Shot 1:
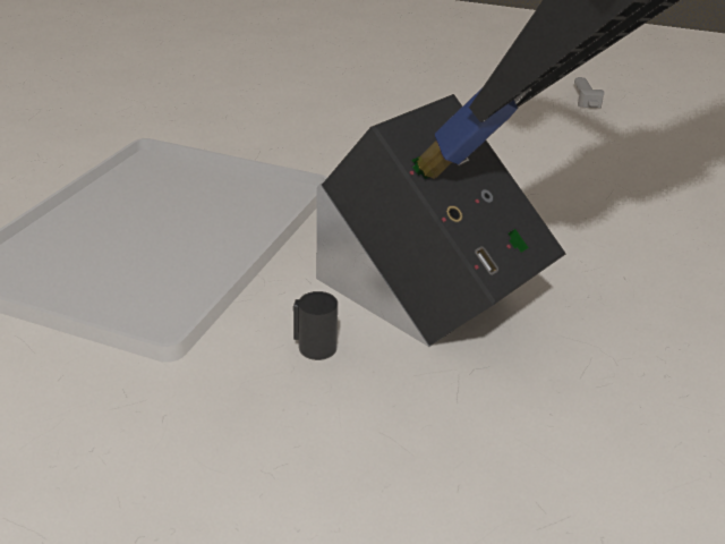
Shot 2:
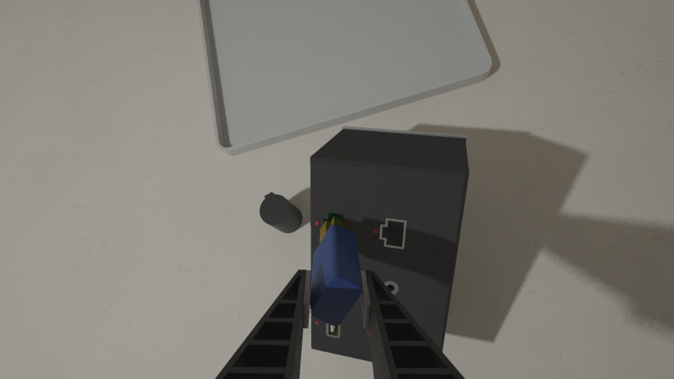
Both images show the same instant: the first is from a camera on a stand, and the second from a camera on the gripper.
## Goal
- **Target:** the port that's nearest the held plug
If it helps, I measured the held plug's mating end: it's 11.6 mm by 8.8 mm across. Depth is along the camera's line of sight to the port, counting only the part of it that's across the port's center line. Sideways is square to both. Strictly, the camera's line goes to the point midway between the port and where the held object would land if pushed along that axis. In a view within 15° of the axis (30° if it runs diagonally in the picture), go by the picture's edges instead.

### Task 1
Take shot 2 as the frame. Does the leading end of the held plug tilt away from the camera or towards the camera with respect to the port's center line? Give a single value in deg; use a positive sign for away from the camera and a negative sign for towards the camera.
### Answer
10

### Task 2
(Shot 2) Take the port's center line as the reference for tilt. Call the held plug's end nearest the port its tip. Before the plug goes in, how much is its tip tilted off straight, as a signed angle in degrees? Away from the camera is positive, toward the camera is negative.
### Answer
+10°

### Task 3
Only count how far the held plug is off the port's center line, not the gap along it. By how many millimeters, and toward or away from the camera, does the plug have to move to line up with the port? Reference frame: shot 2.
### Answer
1.4 mm toward the camera.

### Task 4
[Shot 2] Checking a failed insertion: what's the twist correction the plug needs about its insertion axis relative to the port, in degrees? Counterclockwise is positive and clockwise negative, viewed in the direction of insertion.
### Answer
29°

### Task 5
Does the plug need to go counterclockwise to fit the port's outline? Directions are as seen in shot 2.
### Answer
Yes

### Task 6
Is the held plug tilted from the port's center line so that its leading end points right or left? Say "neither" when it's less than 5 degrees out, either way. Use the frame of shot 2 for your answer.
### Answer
left

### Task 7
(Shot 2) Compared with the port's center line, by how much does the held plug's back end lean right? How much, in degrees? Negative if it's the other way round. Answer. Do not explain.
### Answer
13

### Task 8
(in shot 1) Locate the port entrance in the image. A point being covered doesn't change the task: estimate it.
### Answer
[422, 167]

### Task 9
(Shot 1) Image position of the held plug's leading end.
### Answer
[426, 168]

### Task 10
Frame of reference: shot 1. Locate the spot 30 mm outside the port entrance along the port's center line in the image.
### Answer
[456, 134]

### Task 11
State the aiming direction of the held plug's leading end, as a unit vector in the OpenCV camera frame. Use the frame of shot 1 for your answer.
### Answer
[-0.61, 0.54, 0.58]

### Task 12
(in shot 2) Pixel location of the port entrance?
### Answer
[335, 225]

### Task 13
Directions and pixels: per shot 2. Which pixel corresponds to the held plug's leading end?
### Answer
[333, 230]

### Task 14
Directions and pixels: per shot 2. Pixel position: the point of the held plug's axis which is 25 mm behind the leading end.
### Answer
[334, 256]

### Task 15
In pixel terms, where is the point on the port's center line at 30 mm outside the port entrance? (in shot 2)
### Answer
[314, 259]

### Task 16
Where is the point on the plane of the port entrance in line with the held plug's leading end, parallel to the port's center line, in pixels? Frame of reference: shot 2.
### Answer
[334, 228]

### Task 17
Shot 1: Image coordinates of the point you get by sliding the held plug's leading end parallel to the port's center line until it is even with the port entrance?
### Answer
[424, 170]
